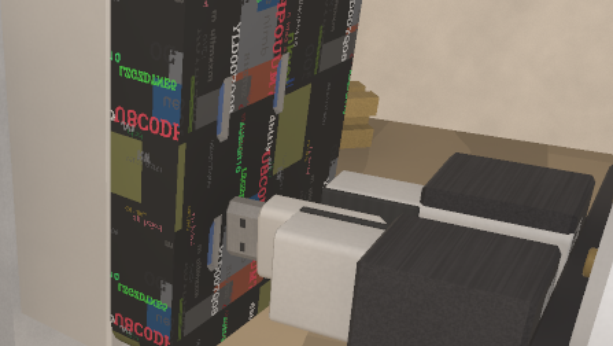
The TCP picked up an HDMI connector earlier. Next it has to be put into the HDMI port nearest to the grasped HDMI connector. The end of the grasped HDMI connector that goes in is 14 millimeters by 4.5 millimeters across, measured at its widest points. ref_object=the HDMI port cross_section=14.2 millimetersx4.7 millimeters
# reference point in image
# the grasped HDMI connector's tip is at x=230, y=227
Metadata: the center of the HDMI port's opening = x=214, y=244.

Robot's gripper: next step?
Swing the HDMI connector's back end 6° down in the image and 4° closer to the camera, pivoting on its tip. Roll it 3° clockwise, as seen from its back end. Move the HDMI connector 5.2 mm down in the image and 2.9 mm farther from the camera. Then guide it straight in.
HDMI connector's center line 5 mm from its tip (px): x=249, y=231
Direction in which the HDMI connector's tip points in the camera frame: [-0.84, -0.26, 0.48]
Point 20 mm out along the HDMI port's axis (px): x=287, y=272
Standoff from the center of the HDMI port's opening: 3.9 mm
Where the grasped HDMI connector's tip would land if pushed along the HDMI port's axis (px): x=216, y=222
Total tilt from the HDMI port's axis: 7°
